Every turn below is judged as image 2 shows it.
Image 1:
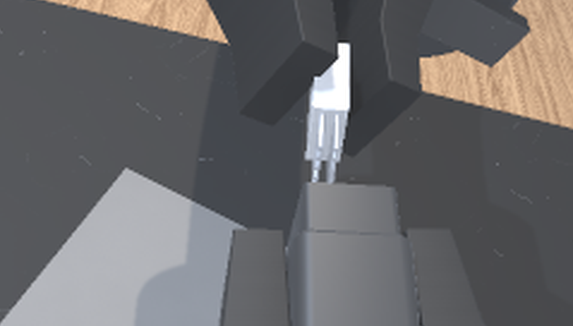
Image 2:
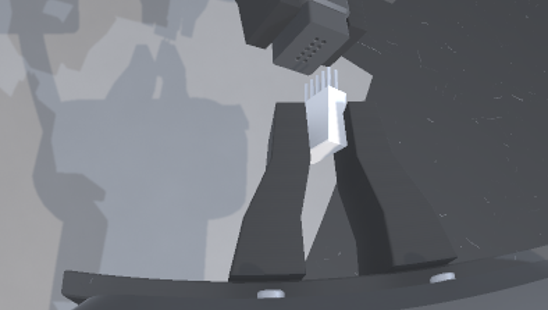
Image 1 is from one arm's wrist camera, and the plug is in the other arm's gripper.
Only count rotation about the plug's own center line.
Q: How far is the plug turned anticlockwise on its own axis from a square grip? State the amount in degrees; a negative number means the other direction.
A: -29.0
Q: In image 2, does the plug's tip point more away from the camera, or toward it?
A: away
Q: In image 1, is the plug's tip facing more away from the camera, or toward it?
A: toward
